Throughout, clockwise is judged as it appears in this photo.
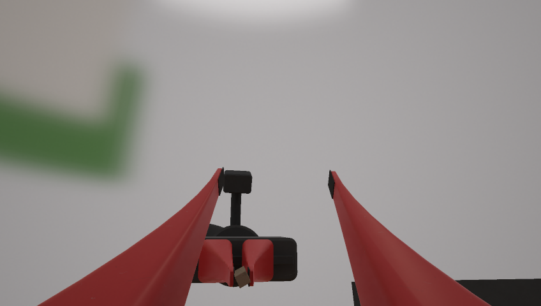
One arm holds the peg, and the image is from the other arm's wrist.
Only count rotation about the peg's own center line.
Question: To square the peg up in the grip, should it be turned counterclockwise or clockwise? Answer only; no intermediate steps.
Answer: clockwise
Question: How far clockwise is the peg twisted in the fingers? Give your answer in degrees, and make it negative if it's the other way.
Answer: -27.0
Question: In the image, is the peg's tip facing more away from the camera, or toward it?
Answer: toward
